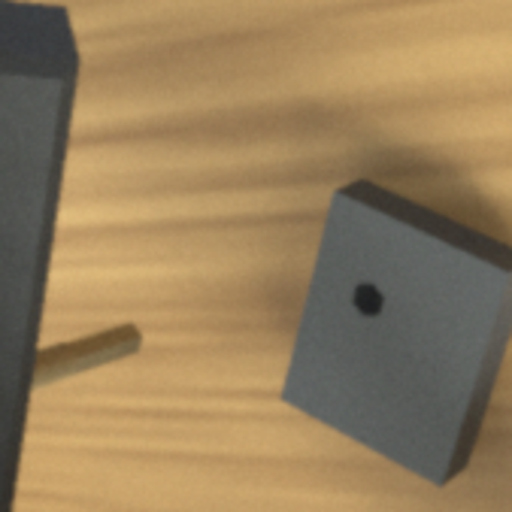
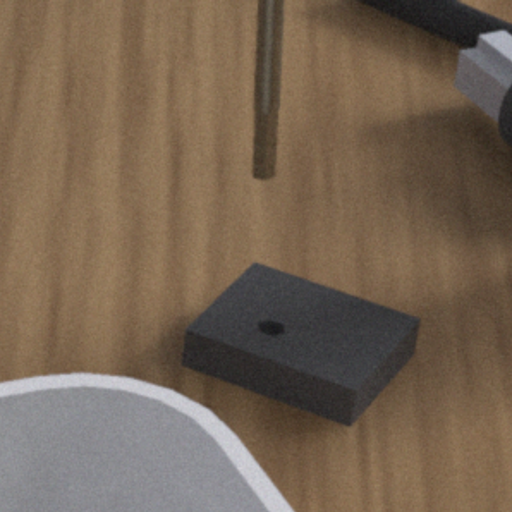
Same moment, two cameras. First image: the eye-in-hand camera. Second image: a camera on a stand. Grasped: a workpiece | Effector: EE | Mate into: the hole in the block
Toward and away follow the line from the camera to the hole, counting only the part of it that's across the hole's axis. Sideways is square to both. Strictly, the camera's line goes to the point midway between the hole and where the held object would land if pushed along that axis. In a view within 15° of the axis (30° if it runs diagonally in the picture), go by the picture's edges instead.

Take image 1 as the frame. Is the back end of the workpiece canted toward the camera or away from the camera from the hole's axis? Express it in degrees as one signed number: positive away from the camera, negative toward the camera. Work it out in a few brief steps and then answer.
If it were straight, the workpiece would be seen about 43° from end-on
It's seen about 40° from end-on
Its back end leans 43 - 40 = 3° toward the camera, so its leading end points away from the camera
Final answer: -3
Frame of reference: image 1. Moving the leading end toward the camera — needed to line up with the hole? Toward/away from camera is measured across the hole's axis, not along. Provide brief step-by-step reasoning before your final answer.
Image 1: leading end at (130, 337), hole at (368, 299)
Image 2: leading end at (263, 175), hole at (271, 328)
Let g be the gap along the axis, d the offset away from image 1's camera, and s the offset downward in image 1
s ≈ -7.4 mm
In image 1 it looks 22.2 mm out along the axis: 0.57 g + 0.82 d + 0.03 s = 22.2
In image 2 it looks 20.1 mm out along the axis: 0.84 g - 0.49 d + 0.23 s = 20.1
Solving: g = 29.8 mm, d = 6.6 mm
Final answer: Yes
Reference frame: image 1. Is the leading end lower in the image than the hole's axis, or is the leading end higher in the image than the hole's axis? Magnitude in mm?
Higher, 7.4 mm
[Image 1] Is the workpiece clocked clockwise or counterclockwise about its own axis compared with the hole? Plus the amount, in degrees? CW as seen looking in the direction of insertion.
Counterclockwise, 2 degrees
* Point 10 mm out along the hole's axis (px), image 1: (319, 325)
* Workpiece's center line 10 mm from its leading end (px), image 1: (65, 359)
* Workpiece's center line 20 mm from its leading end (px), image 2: (269, 38)
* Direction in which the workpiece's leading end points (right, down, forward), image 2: [0.05, 0.82, 0.57]
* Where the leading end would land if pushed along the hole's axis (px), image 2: (238, 359)
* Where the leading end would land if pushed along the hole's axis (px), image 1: (295, 261)
